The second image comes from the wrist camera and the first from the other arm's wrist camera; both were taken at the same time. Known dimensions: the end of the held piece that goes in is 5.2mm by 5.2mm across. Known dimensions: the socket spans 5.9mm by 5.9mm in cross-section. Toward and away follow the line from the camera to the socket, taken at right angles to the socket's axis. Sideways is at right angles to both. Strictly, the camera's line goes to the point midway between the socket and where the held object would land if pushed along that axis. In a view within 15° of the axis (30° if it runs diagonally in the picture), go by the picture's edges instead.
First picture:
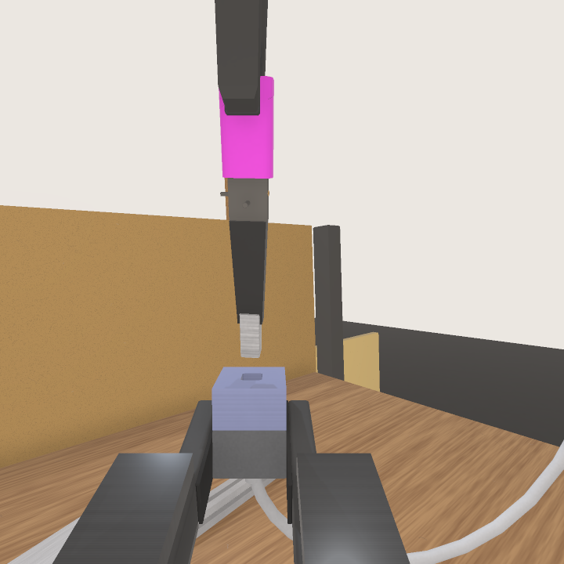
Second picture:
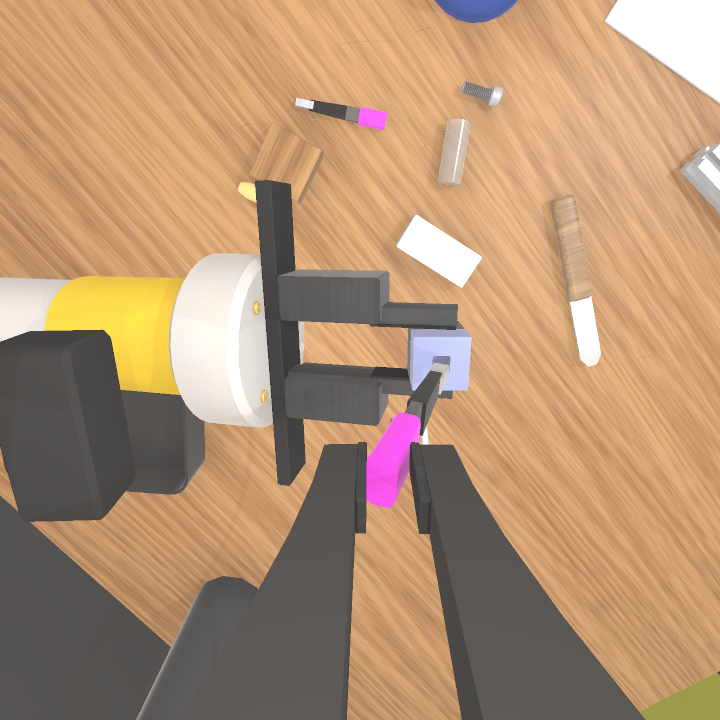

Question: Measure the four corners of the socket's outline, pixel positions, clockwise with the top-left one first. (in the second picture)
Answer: (432, 355), (450, 355), (449, 372), (432, 372)

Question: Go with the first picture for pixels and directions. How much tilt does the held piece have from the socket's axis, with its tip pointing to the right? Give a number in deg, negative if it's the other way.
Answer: 1

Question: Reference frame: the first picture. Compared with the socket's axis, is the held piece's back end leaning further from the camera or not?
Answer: no

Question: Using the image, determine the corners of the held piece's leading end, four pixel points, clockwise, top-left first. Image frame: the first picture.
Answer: (243, 347), (261, 348), (259, 358), (240, 357)

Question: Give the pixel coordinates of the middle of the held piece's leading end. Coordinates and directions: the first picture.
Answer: (251, 352)

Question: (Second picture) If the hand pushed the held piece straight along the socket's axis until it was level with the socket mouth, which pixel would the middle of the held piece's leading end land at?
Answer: (437, 364)

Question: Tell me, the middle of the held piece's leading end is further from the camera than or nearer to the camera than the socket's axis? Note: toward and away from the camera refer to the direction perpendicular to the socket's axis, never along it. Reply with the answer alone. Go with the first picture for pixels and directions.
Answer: nearer

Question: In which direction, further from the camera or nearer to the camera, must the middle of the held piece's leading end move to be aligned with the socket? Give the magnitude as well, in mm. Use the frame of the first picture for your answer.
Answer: 1 mm further

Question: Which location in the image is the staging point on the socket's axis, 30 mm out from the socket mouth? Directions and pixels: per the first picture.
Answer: (251, 270)

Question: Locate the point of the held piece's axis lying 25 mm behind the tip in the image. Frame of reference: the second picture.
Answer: (424, 400)

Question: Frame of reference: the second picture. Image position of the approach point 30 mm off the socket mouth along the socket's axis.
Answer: (457, 398)

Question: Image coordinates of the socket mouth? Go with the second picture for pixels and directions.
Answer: (441, 364)

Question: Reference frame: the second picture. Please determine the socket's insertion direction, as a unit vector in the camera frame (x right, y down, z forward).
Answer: [0.03, -0.31, 0.95]

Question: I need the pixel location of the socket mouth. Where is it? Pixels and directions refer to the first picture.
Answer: (251, 376)

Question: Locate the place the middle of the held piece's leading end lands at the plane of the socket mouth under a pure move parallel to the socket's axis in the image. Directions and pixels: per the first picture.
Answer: (251, 378)

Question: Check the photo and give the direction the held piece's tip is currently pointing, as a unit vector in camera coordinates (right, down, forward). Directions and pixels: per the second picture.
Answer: [0.34, -0.30, 0.89]

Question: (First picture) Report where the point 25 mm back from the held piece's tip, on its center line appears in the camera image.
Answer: (249, 267)

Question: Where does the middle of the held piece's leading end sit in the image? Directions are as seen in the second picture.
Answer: (440, 371)

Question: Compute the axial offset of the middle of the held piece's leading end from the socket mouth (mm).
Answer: 7
